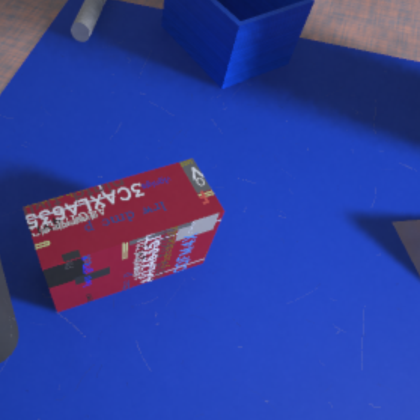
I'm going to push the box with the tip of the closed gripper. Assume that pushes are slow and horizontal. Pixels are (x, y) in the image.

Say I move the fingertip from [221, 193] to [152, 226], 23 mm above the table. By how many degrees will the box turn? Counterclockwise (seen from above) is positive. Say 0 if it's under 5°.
0
